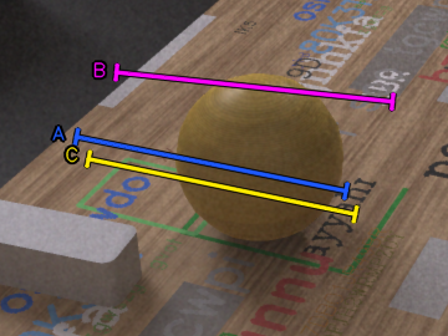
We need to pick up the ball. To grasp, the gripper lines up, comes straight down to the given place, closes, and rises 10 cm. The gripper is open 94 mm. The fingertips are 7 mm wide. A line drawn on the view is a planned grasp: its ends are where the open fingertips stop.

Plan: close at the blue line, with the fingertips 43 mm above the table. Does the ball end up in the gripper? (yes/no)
no
